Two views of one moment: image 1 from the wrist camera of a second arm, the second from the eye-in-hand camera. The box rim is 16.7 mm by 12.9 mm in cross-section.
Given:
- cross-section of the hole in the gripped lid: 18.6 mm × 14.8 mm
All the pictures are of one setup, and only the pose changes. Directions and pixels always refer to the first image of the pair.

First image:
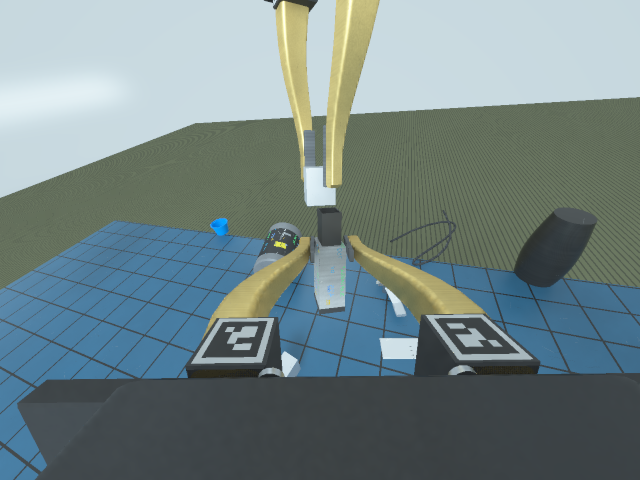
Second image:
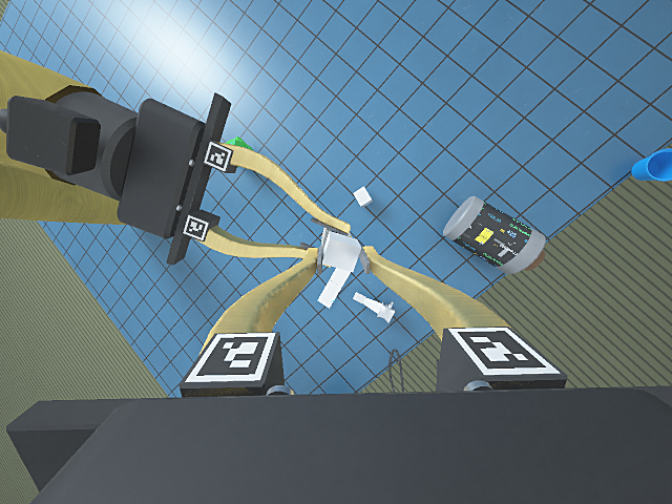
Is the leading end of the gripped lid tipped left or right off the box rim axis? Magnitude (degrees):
0°
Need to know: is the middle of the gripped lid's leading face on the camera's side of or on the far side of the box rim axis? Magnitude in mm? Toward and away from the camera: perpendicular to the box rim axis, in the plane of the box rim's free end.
Camera's side, 1 mm
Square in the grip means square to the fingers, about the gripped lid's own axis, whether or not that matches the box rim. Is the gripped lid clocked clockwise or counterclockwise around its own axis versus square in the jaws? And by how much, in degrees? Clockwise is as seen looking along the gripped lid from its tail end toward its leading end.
Clockwise, 18°
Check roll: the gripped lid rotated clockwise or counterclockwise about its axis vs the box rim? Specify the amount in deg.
Clockwise, 3°
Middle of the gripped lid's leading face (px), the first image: (319, 202)
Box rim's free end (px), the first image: (328, 210)

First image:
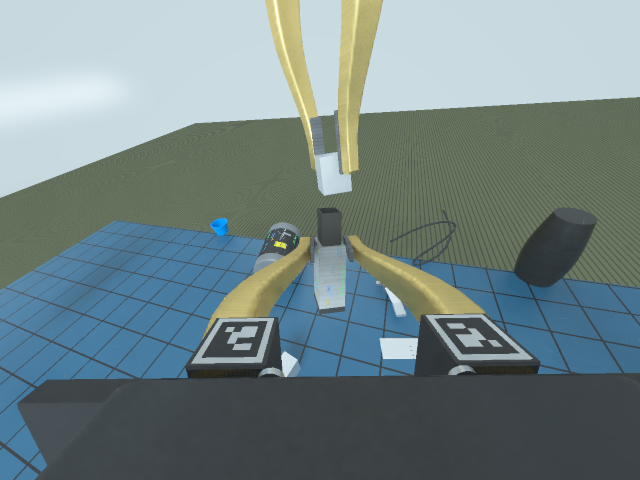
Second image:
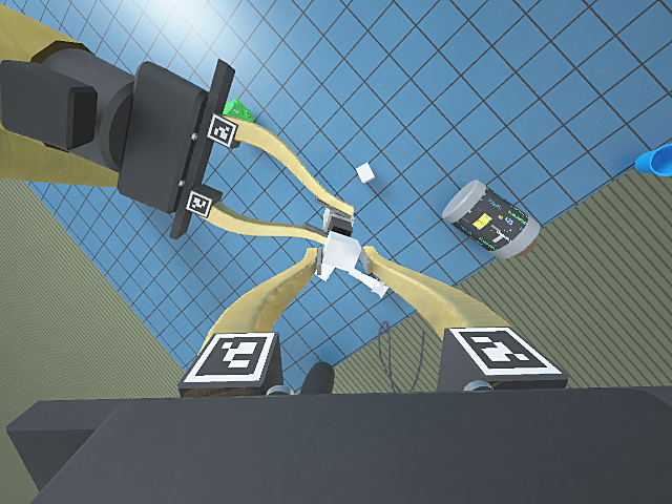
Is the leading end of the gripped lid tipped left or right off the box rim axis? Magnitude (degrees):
Right, 6°
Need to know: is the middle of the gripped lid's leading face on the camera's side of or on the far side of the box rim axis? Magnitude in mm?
Far side, 1 mm
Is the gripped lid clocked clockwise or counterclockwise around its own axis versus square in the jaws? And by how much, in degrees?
Clockwise, 21°
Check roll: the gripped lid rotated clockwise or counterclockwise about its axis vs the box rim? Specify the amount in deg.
Clockwise, 2°
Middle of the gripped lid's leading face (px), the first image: (334, 190)
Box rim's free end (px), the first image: (328, 210)
